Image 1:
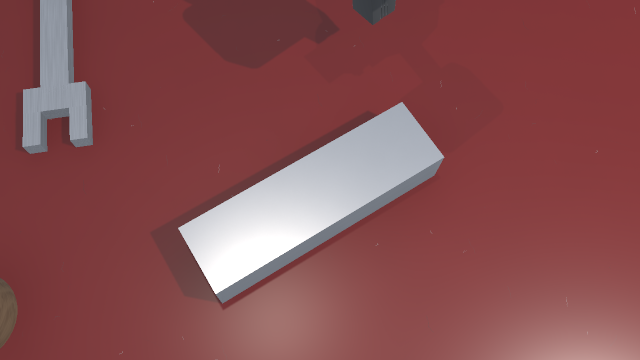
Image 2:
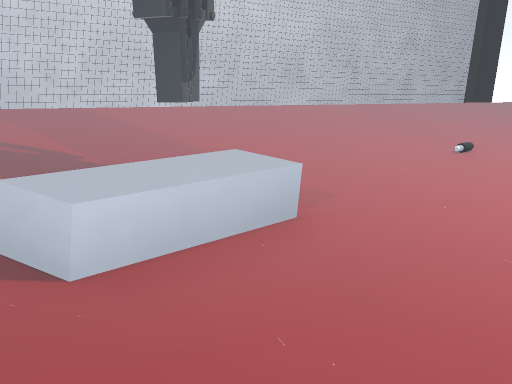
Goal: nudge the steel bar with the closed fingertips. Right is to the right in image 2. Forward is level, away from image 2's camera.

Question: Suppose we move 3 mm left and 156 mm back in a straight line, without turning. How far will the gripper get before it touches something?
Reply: All the way
